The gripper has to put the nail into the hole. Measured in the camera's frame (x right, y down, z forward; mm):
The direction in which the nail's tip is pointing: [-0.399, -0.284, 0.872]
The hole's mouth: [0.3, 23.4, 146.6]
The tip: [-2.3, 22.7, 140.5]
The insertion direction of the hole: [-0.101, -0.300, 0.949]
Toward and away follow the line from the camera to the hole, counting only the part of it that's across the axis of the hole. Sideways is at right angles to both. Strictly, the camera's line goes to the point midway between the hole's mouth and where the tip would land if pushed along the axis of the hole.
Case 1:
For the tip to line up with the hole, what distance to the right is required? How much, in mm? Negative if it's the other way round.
2.7
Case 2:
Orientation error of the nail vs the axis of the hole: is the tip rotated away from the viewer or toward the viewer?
toward
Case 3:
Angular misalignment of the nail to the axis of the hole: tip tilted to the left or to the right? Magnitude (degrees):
left, 17°
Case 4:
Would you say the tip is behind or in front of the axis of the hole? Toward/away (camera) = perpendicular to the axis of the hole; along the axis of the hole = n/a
in front
